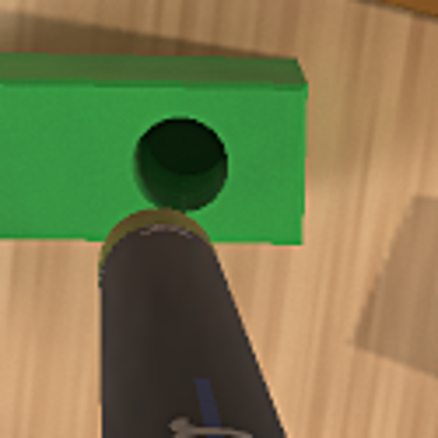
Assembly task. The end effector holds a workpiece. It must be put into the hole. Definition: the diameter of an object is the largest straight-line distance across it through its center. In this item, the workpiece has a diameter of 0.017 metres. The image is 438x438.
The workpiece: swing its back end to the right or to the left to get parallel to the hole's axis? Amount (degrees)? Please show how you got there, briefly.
Leading end at (157, 263)
50 mm back along its center line: (177, 368)
If it were straight, that would be at (130, 370)
The difference has a component of 47.2 px to the right
At about 9.11 px/mm, that's 47.2 / 9.11 = 5.2 mm
Its back end leans asin(5.2 / 50) = 6° that way, so its leading end points to the left
Answer: 6 degrees left
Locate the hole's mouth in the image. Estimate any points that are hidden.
(180, 165)
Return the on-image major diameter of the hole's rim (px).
97
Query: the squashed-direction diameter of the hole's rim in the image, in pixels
95
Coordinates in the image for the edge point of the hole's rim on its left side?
(131, 165)
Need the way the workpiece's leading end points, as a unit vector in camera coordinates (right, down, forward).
[-0.10, -0.22, 0.97]
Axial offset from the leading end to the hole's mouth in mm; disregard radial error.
Unclear from nearly end-on: roughly 62 to 91 mm. A look from the side would settle it.
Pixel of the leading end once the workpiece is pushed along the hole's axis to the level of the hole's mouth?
(180, 174)
